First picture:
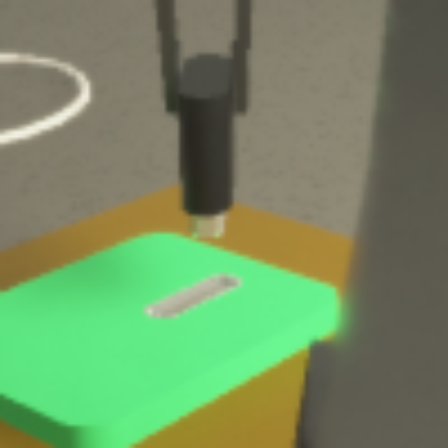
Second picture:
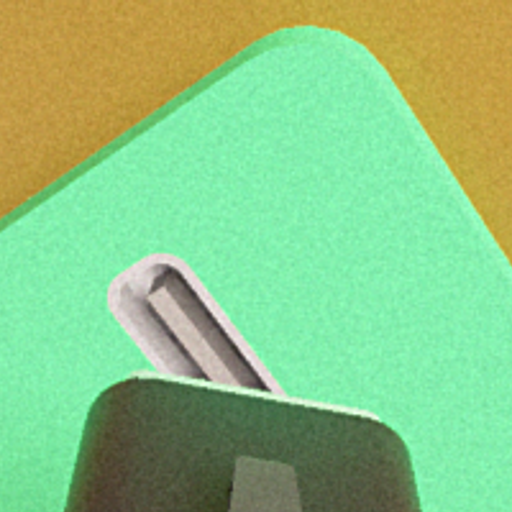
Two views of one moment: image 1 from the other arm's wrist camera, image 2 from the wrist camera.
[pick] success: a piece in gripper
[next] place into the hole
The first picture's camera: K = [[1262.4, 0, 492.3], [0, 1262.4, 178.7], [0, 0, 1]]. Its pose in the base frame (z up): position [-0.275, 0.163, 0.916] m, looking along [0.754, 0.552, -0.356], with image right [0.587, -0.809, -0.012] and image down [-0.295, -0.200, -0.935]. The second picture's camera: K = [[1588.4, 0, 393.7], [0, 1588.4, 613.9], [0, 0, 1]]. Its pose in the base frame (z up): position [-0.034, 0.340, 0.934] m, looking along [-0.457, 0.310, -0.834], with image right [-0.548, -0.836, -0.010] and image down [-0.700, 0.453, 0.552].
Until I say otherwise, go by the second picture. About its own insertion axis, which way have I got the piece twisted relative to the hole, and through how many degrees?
Counterclockwise, through 44 degrees.

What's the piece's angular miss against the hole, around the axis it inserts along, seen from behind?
44 degrees counterclockwise

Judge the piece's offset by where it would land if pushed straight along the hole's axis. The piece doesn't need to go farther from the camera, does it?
Yes, it does.

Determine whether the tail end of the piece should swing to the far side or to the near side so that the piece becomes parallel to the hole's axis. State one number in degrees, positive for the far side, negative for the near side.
+4

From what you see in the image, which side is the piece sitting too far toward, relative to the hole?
The right

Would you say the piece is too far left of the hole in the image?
No
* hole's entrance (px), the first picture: [194, 295]
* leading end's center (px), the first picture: [210, 213]
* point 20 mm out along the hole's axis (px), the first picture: [186, 224]
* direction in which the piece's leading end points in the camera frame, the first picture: [-0.07, 0.91, 0.41]
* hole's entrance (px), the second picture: [210, 367]
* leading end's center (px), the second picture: [250, 425]
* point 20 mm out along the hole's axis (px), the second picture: [189, 451]
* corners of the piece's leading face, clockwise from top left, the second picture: [123, 364], [387, 413], [370, 483], [112, 438]
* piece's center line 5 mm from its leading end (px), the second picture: [250, 447]
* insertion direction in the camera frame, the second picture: [0.01, -0.55, 0.83]
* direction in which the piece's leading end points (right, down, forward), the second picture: [-0.07, -0.51, 0.86]
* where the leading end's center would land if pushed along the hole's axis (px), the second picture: [269, 323]
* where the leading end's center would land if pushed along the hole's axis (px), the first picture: [219, 303]

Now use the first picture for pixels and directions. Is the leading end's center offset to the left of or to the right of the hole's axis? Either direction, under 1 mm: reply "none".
right

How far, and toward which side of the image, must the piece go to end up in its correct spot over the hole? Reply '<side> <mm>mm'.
left 5.9mm
